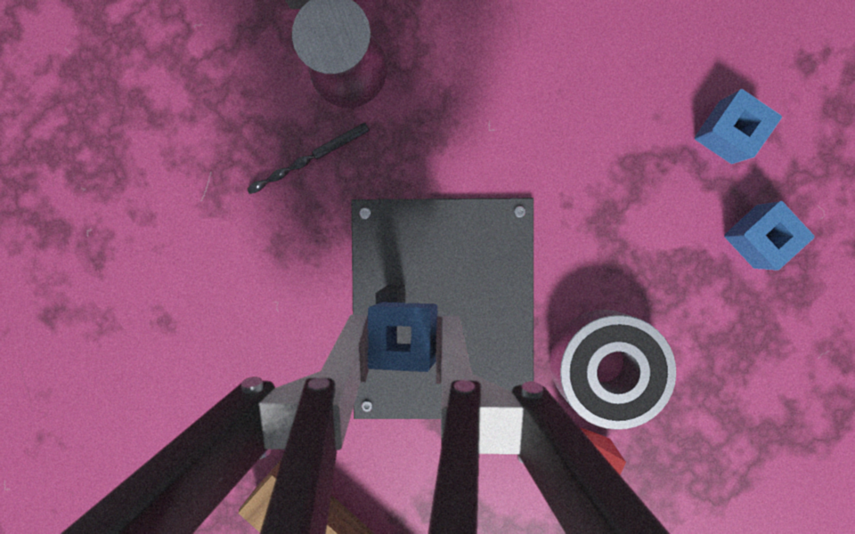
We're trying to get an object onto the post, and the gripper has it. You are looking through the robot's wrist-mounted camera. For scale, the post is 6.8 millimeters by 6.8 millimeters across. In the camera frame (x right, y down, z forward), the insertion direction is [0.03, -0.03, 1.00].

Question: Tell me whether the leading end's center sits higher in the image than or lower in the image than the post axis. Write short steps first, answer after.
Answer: Leading end at [408, 332], post at [386, 303]
Gap along the axis ≈ 3.1 mm
Pushed straight on, it lands at [409, 330]
Its miss has a component of 26.8 px down in the image
Scale that way ≈ 3.17 px/mm
Offset = 26.8 / 3.17 = 8.5 mm
So: Lower
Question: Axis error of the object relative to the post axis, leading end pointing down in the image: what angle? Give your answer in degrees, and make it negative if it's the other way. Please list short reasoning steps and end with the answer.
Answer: Leading end at [408, 332]
10 mm back along its center line: [401, 336]
If it were straight, that would be at [406, 337]
The difference has a component of 0.5 px up in the image
At about 3.44 px/mm, that's 0.5 / 3.44 = 0.1 mm
Its tail end leans asin(0.1 / 10) = 1° that way, so its leading end points down in the image
So: 1
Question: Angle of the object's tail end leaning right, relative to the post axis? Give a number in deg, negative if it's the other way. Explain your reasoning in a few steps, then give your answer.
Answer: Leading end at [408, 332]
10 mm back along its center line: [401, 336]
If it were straight, that would be at [406, 337]
The difference has a component of 5.1 px left
At about 3.45 px/mm, that's 5.1 / 3.45 = 1.5 mm
Its tail end leans asin(1.5 / 10) = 9° that way, so its leading end points right
So: -9
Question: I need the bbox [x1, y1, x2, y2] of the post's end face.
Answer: [375, 292, 397, 314]
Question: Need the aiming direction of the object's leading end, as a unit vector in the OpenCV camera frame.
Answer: [0.17, -0.02, 0.98]
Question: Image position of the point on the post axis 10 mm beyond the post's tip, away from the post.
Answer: [382, 307]
